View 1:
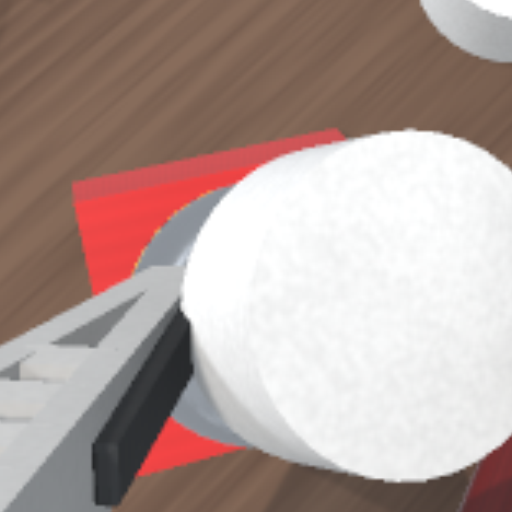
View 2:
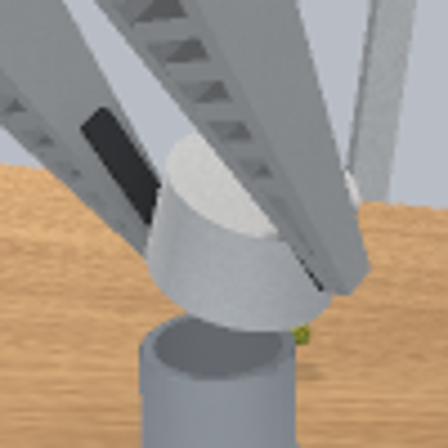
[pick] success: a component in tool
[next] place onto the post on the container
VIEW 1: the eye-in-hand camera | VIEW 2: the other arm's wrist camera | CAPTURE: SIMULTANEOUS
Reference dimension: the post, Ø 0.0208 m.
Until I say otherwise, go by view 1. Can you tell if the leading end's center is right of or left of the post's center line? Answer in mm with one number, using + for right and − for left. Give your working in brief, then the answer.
Leading end at [336, 303], post at [287, 319]
Gap along the axis ≈ 10.9 mm
Pushed straight on, it lands at [320, 300]
Its miss has a component of 32.1 px right
Scale that way ≈ 11.92 px/mm
Offset = 32.1 / 11.92 = 2.7 mm
Answer: 2.7

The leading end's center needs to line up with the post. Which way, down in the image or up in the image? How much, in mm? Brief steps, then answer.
Leading end at [336, 303], post at [287, 319]
Gap along the axis ≈ 10.9 mm
Pushed straight on, it lands at [320, 300]
Its miss has a component of 18.5 px up in the image
Scale that way ≈ 11.78 px/mm
Offset = 18.5 / 11.78 = 1.6 mm
Answer: 1.6 mm down

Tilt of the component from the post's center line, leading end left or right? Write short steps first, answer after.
Leading end at [336, 303]
10 mm back along its center line: [392, 303]
If it were straight, that would be at [353, 306]
The difference has a component of 39.9 px right
At about 13.68 px/mm, that's 39.9 / 13.68 = 2.9 mm
Its rear end leans asin(2.9 / 10) = 17° that way, so its leading end points left
Answer: Left

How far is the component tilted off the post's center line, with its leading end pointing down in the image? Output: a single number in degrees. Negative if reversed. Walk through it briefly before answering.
Leading end at [336, 303]
10 mm back along its center line: [392, 303]
If it were straight, that would be at [353, 306]
The difference has a component of 2.7 px up in the image
At about 13.72 px/mm, that's 2.7 / 13.72 = 0.2 mm
Its rear end leans asin(0.2 / 10) = 1° that way, so its leading end points down in the image
Answer: 1
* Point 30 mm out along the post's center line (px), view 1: [330, 333]
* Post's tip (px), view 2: [218, 343]
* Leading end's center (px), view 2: [240, 270]
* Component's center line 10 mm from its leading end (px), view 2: [257, 207]
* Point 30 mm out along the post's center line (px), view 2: [216, 129]
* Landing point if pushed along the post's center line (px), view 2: [240, 346]

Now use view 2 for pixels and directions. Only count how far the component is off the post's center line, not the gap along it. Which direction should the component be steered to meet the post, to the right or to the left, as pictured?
It should be steered to the left.

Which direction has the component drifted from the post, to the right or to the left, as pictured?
It has drifted to the right.

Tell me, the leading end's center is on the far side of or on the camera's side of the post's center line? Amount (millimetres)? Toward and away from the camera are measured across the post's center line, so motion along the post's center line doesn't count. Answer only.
0.9 mm to the camera's side

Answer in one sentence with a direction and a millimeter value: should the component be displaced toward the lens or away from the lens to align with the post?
It should be displaced 0.9 mm away from the lens.
